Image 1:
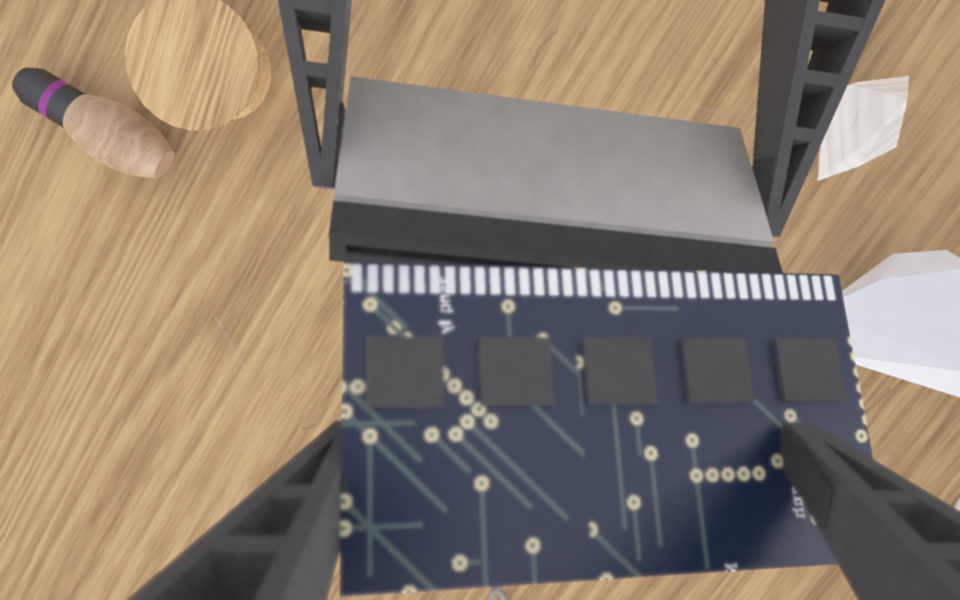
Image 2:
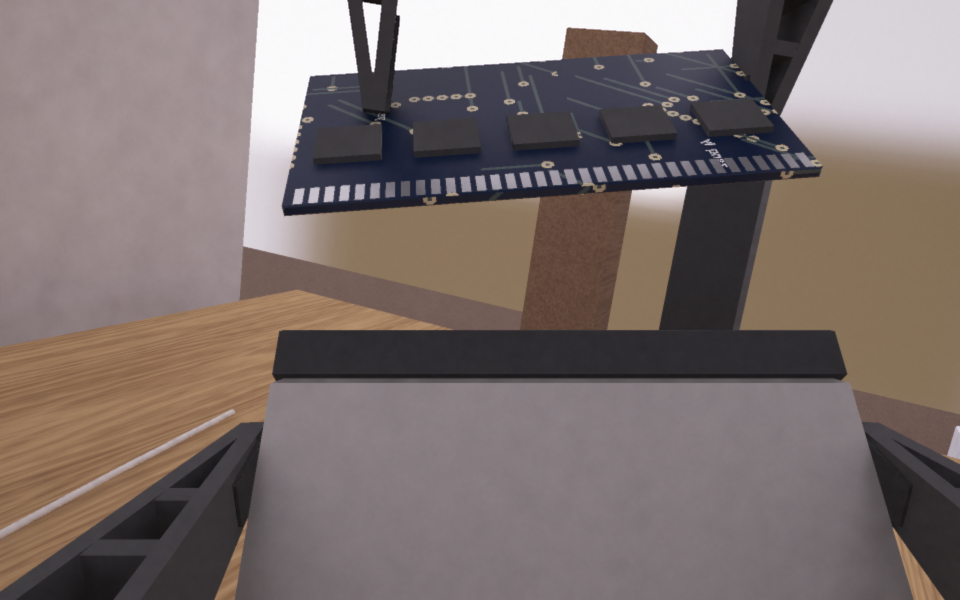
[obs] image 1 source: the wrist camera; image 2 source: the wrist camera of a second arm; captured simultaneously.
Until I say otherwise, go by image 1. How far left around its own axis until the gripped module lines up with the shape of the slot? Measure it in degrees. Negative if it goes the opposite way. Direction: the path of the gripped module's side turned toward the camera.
+1

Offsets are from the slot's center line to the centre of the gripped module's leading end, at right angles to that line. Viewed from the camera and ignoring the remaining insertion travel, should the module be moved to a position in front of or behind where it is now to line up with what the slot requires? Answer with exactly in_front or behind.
behind

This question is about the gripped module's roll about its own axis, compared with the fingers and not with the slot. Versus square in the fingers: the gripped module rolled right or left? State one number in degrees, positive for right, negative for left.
+12

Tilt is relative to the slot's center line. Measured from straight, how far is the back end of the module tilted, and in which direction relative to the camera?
18°, away from the camera

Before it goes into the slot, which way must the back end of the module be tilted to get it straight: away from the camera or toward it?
The back end must be tilted 18° toward the camera.
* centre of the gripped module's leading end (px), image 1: [607, 269]
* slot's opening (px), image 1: [561, 271]
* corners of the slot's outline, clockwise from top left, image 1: [352, 247], [757, 286], [751, 293], [352, 254]
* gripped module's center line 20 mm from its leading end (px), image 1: [620, 415]
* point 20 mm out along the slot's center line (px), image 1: [570, 376]
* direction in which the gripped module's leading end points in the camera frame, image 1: [-0.04, -0.96, 0.27]
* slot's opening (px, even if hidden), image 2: [554, 341]
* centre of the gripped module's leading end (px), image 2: [556, 192]
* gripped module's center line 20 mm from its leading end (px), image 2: [535, 120]
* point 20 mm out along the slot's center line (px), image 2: [547, 229]
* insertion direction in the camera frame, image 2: [0.00, 0.85, -0.52]
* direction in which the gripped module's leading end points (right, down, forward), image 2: [0.09, 0.66, -0.75]
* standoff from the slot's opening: 12.6 mm
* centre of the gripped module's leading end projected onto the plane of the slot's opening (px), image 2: [562, 271]
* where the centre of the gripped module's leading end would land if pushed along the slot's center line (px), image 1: [598, 200]

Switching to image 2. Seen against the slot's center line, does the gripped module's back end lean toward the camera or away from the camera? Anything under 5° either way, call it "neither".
away

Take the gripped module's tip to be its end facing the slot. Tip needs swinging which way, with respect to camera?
Away from the camera.
